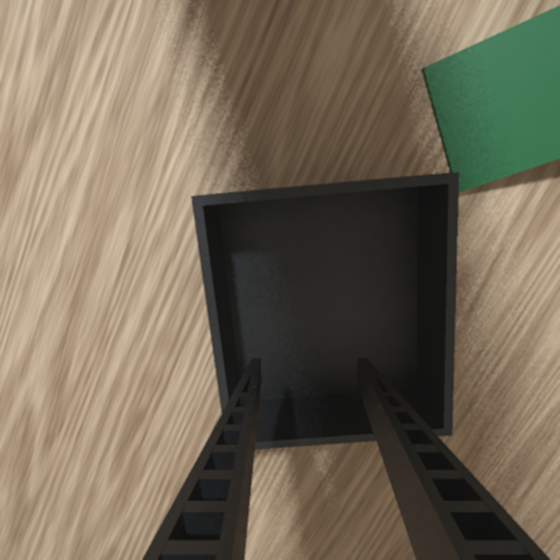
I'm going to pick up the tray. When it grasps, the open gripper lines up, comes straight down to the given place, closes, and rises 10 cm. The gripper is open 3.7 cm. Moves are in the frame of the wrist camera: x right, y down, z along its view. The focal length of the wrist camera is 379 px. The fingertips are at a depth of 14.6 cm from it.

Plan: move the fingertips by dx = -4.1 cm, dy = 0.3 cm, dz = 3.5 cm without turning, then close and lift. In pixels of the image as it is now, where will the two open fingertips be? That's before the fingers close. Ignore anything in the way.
(179, 358) and (256, 358)

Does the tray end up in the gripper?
Yes
